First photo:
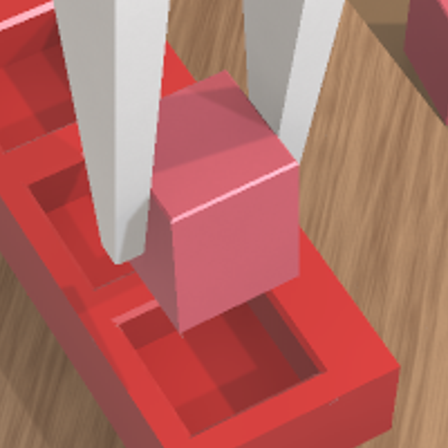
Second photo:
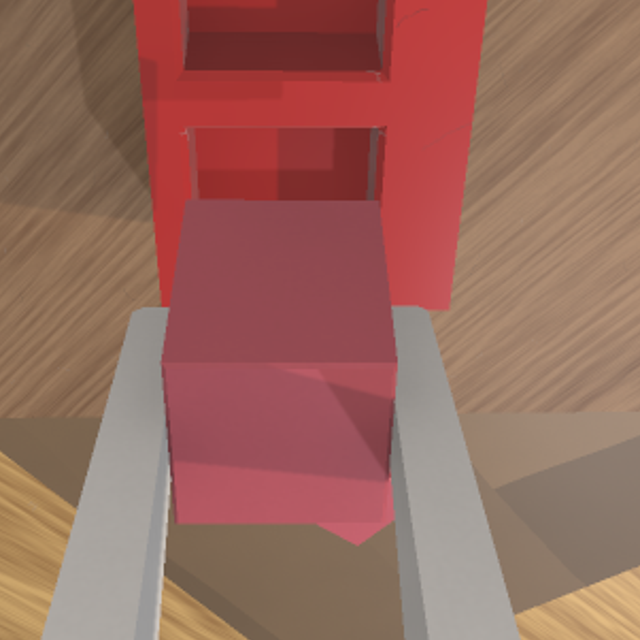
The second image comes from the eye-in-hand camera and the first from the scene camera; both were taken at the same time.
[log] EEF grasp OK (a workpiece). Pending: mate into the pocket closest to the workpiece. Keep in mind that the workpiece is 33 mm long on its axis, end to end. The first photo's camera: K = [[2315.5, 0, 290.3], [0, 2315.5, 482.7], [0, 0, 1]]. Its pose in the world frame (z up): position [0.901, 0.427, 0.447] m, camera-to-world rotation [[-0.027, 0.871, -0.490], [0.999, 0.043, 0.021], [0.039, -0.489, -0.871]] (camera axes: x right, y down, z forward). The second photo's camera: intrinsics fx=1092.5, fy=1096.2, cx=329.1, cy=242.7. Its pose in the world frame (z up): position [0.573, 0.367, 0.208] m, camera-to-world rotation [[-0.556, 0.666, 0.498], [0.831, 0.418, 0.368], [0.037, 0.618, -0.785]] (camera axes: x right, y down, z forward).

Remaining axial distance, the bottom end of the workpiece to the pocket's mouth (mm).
22.6 mm

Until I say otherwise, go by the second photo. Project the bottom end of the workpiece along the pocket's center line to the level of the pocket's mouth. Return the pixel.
(282, 181)

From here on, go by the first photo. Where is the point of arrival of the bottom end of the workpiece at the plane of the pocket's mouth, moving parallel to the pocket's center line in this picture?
(204, 325)

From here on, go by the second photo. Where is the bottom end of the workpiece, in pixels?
(282, 275)

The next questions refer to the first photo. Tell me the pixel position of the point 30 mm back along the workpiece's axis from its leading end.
(199, 154)

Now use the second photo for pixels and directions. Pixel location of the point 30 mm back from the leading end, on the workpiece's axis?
(280, 431)

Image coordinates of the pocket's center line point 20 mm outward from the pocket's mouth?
(283, 293)

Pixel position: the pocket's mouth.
(283, 209)

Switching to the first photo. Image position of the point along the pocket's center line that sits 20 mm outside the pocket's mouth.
(220, 287)

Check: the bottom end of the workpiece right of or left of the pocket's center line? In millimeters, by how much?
left, 2.8 mm

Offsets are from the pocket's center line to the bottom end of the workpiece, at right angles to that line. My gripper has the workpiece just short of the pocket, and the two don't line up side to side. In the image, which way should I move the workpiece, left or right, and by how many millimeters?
Right, 2.8 mm

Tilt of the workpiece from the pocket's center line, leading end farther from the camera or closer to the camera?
closer

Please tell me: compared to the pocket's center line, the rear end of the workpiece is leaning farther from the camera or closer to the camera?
farther

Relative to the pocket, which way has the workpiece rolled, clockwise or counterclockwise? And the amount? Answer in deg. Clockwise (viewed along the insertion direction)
0°

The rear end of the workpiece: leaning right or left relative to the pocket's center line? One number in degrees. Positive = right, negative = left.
-2

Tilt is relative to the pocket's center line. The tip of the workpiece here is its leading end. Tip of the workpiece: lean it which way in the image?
Left

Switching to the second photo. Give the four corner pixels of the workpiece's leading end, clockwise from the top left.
(190, 200), (375, 201), (367, 344), (198, 343)

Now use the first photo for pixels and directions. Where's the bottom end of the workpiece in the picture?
(205, 258)

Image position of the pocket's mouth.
(218, 345)

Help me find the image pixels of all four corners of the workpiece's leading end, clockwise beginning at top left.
(116, 240), (229, 188), (295, 276), (180, 331)

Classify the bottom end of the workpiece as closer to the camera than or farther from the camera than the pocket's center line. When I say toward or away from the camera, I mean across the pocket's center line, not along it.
farther

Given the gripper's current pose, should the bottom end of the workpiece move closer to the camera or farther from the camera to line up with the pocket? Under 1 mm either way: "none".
closer

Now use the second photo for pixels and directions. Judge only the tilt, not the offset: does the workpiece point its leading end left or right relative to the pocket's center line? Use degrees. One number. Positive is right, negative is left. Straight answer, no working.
1
